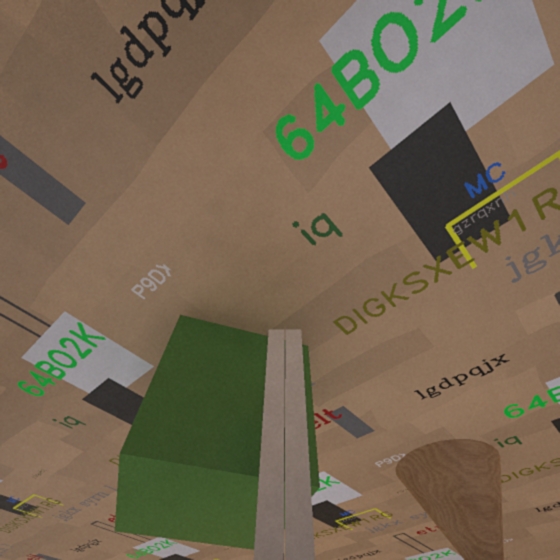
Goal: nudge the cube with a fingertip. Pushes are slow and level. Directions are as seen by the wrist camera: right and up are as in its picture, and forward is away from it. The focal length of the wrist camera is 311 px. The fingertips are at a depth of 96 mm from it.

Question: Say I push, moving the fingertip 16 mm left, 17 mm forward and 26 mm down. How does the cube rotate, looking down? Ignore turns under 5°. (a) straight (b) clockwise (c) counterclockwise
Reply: a

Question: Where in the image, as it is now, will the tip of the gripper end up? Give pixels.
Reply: (240, 402)

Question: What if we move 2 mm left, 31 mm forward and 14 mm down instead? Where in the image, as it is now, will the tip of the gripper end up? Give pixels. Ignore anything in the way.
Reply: (279, 359)

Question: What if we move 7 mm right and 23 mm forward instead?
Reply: (302, 329)

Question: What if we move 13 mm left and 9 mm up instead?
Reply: (241, 311)

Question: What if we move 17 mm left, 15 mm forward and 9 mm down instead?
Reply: (237, 358)

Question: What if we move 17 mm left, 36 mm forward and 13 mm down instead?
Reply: (242, 354)
